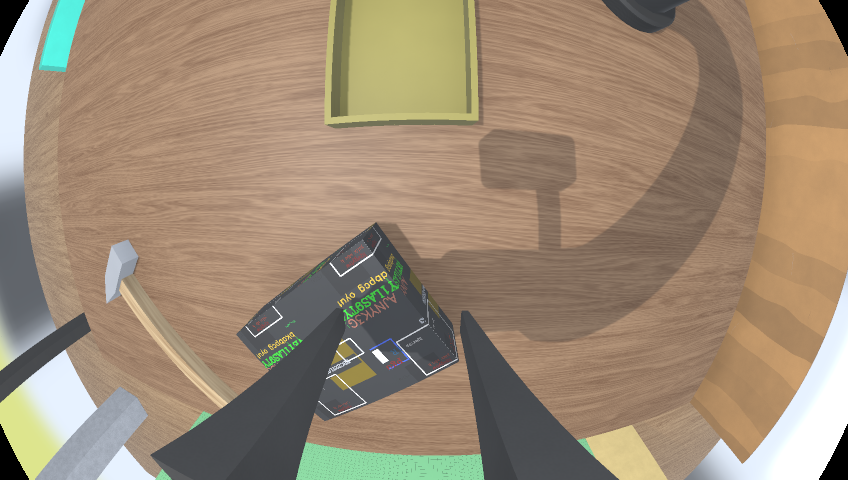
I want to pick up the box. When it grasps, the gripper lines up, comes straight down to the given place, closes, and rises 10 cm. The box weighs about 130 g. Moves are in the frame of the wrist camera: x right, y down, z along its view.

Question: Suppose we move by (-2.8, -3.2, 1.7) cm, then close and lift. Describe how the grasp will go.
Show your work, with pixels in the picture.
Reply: Open fingertips: (306, 256) and (408, 258)
Their height above the table: 3.4 cm
Way in: clear.
The fingers overlap it by 1.2 cm from their tips.
They meet a corner or a slope.
That's too steep for friction to hold.
Answer: It slips out as the fingers close.

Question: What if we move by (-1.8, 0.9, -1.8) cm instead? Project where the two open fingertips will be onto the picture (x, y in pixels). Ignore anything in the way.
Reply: (302, 343) and (426, 350)

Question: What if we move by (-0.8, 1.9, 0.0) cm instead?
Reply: (332, 350) and (445, 354)

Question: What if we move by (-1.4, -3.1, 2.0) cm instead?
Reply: (330, 257) and (433, 259)

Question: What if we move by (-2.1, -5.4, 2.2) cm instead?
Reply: (319, 219) and (419, 219)

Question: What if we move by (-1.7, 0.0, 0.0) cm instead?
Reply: (315, 316) and (428, 321)

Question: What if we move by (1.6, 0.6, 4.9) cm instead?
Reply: (386, 308) and (474, 308)
